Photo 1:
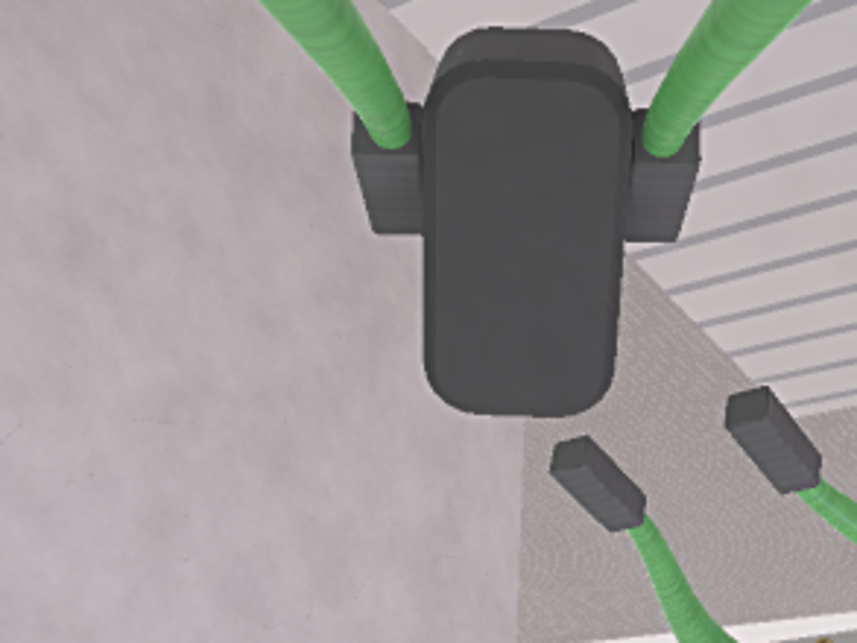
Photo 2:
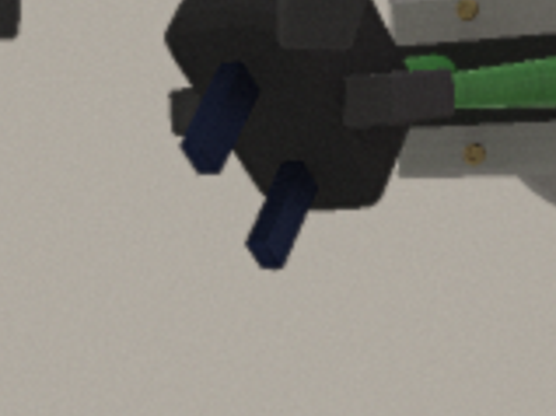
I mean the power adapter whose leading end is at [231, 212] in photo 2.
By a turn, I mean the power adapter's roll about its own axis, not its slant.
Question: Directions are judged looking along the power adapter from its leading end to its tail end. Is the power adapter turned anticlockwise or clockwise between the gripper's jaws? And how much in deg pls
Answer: 1 degree anticlockwise
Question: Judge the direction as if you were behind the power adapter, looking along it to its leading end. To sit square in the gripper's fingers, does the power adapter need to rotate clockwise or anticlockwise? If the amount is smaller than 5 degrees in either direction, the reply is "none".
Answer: none
